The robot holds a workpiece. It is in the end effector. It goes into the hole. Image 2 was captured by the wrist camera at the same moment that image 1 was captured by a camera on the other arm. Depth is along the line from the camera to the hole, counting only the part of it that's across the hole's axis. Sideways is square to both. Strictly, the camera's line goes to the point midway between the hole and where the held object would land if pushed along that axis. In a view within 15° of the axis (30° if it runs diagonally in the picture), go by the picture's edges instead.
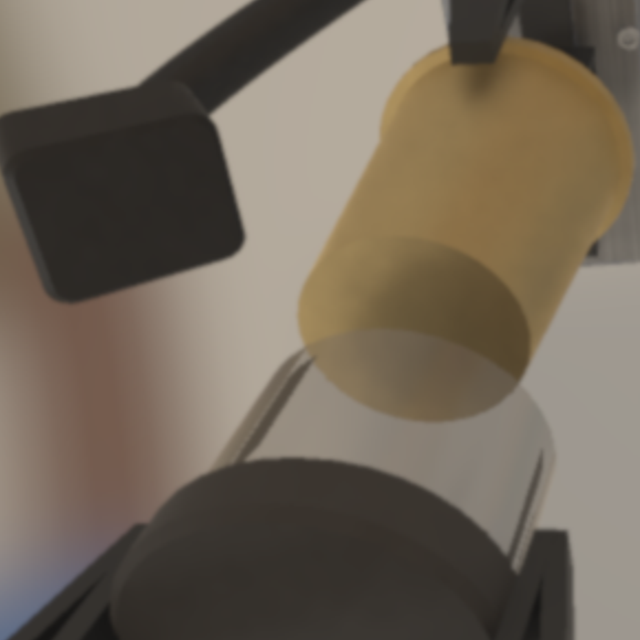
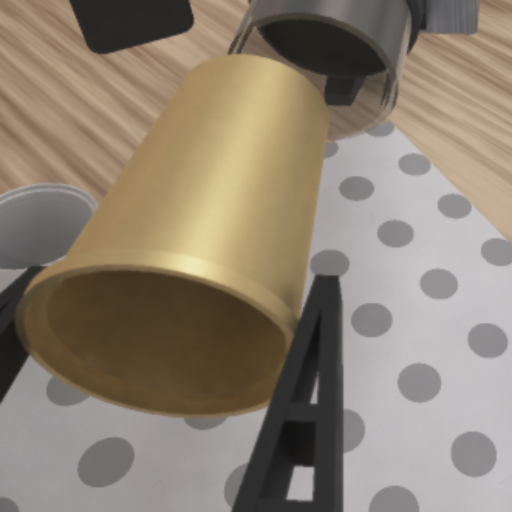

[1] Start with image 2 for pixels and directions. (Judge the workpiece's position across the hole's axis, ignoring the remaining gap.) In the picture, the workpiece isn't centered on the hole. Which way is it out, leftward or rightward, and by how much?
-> Leftward, 6.9 mm
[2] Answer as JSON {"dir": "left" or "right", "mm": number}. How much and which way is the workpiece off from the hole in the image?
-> {"dir": "left", "mm": 6.9}
